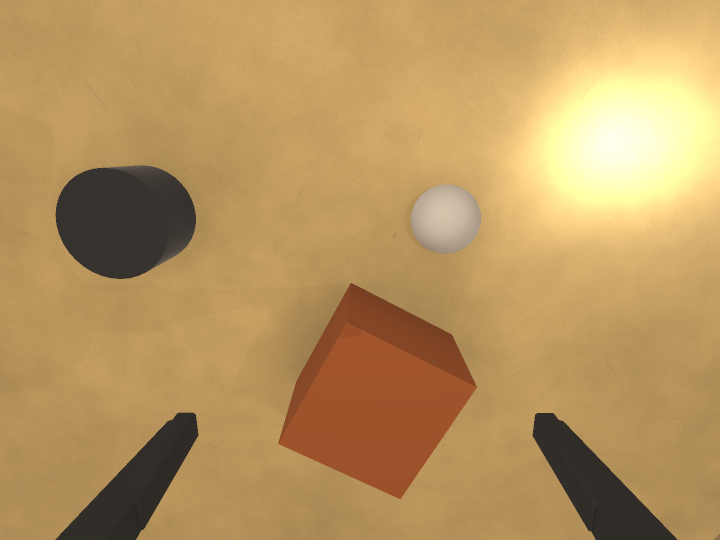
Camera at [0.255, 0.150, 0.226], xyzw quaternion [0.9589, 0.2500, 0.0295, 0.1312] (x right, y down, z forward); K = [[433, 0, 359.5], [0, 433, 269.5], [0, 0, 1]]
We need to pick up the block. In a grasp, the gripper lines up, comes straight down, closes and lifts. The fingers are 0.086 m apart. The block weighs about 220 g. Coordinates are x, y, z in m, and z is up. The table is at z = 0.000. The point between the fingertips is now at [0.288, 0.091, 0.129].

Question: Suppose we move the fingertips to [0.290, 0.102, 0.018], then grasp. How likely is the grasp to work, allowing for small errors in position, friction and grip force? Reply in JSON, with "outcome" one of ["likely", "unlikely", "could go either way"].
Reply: {"outcome": "unlikely"}
